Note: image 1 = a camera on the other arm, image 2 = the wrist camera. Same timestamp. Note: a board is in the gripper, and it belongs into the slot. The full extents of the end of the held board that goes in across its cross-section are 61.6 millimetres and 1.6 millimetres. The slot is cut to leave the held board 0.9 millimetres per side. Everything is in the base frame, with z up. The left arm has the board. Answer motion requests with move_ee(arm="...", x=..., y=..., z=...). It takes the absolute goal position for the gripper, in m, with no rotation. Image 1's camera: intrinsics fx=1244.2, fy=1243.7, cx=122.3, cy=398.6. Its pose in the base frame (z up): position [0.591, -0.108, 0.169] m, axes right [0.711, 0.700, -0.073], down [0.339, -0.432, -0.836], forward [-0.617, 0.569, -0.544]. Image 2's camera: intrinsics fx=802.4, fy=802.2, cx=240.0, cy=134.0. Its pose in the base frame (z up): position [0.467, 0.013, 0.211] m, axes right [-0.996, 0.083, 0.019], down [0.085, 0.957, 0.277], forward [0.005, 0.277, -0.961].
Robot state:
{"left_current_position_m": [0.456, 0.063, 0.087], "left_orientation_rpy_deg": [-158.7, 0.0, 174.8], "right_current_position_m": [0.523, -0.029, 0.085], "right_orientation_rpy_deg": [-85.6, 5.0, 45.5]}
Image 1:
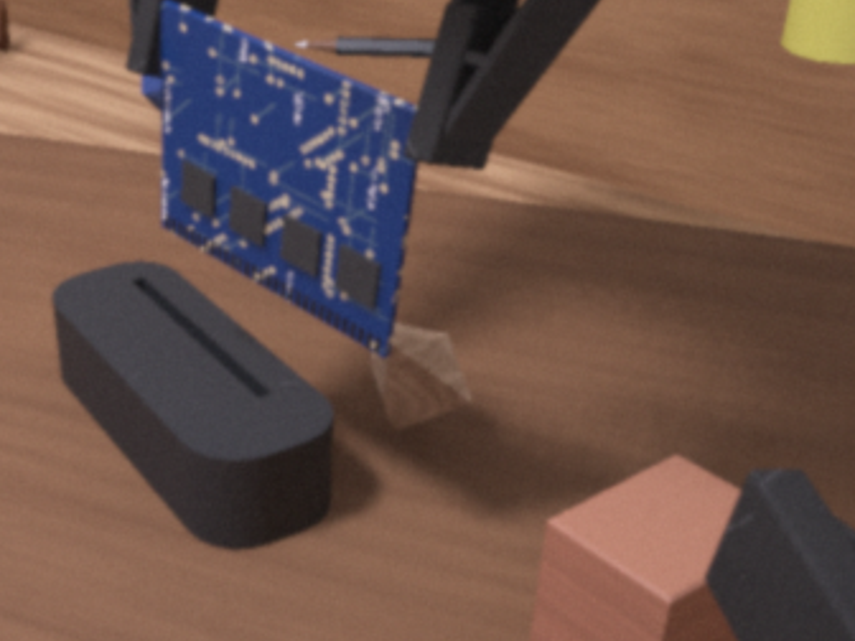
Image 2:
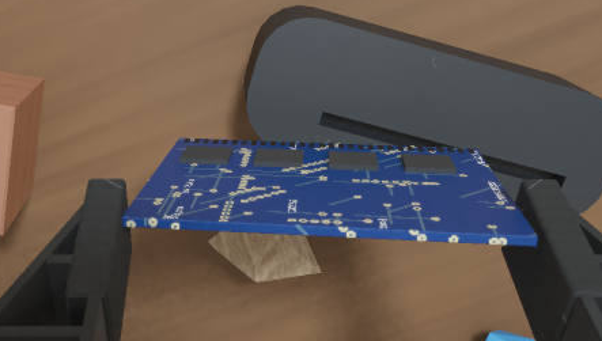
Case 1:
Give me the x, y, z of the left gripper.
[0.456, 0.063, 0.087]

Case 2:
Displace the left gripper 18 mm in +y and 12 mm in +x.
move_ee(arm="left", x=0.468, y=0.081, z=0.087)

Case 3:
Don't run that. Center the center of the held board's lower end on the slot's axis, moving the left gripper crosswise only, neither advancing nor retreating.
move_ee(arm="left", x=0.424, y=0.075, z=0.087)

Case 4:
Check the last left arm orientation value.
[-158.7, 0.0, 174.8]
